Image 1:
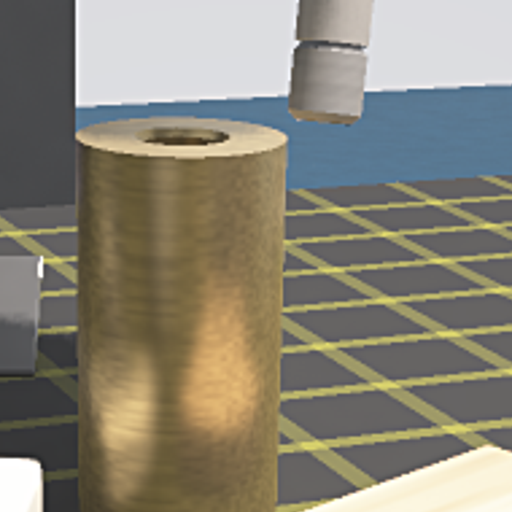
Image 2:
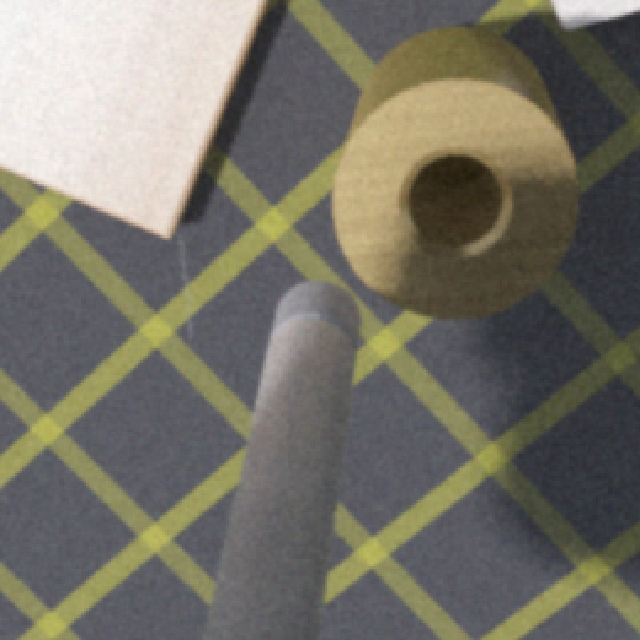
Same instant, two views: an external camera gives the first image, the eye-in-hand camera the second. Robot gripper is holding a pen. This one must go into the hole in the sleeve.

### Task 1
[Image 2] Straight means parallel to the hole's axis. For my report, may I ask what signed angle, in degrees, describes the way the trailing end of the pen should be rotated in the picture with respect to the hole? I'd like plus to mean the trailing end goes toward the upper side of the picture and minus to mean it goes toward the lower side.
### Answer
+12.0°

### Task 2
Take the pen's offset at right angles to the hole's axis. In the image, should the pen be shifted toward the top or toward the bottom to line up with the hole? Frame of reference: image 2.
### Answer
Toward the top

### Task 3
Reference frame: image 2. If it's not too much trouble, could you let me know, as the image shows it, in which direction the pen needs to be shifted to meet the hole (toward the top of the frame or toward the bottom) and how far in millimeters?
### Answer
Toward the top of the frame, 12 mm

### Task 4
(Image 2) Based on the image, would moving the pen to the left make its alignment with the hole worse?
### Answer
Yes

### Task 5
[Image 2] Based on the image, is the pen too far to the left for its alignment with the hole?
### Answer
Yes

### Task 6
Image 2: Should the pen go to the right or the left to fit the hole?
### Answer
It should go to the right.
